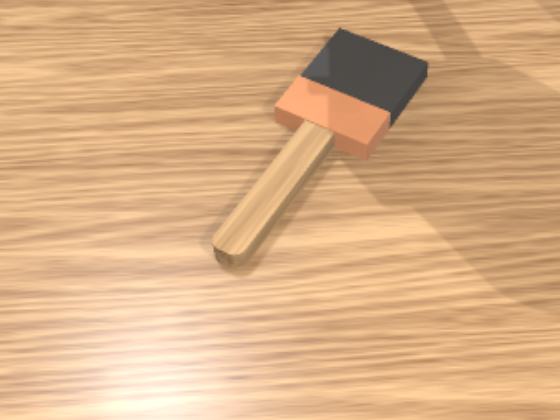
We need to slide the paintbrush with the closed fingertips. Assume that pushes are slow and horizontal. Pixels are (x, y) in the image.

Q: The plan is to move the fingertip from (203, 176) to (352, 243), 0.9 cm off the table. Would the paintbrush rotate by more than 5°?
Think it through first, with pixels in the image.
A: In the image, it goes mostly right.
The center of mass is at (326, 124).
The push's line passes below the center of mass.
Pushing right, below the center of mass, turns it counterclockwise.
Answer: Yes.
